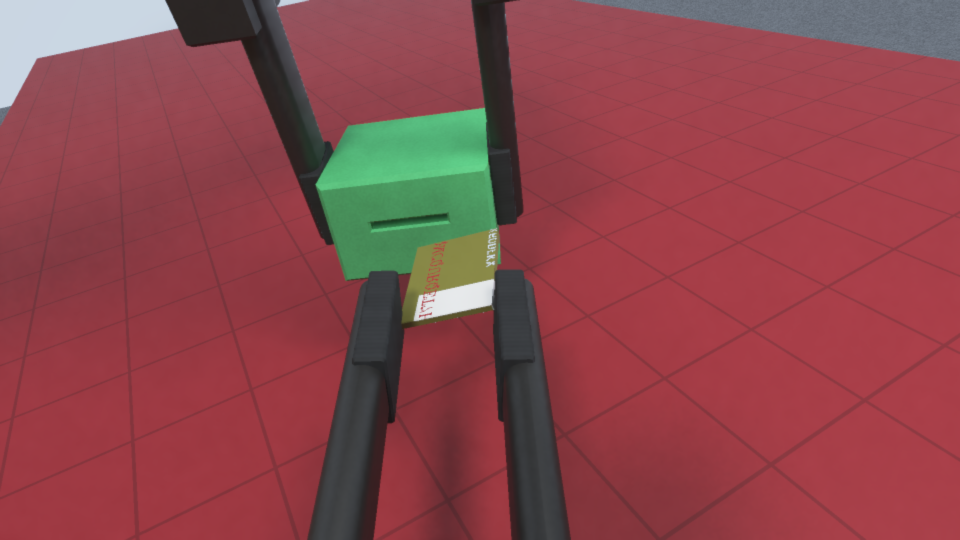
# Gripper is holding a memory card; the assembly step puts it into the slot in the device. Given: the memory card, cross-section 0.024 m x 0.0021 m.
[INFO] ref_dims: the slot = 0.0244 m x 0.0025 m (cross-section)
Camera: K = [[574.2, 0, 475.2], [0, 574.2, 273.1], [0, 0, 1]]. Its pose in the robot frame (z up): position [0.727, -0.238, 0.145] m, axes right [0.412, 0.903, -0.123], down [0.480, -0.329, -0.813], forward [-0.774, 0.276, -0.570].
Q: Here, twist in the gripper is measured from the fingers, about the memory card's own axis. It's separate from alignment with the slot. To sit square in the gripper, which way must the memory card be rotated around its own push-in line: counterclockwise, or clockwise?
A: It must be rotated clockwise, by 19.1 degrees.
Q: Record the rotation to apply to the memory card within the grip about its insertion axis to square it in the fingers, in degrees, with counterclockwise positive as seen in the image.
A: -19.1°
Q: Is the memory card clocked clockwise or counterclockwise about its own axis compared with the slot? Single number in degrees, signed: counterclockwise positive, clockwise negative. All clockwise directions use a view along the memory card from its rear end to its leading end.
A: 11.3
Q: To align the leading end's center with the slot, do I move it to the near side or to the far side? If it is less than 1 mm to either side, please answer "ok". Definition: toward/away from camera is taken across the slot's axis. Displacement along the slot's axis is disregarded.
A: far side
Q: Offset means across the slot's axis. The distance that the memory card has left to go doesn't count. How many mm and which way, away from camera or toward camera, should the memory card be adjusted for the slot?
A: 6 mm away from the camera.
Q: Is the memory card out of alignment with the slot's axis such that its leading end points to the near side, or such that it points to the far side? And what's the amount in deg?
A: near side, 5.4 deg
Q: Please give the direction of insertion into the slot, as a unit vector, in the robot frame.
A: [-0.91, 0.42, -0.02]
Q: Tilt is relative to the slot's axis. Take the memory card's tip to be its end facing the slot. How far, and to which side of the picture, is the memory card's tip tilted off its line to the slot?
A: 3.0° to the right
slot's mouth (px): [409, 222]
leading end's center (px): [457, 240]
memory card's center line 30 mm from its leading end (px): [446, 311]
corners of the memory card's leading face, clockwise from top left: [417, 247], [497, 227], [499, 233], [420, 252]
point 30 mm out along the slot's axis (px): [397, 276]
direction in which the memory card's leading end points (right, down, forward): [0.07, -0.62, 0.78]
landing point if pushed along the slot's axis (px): [459, 212]
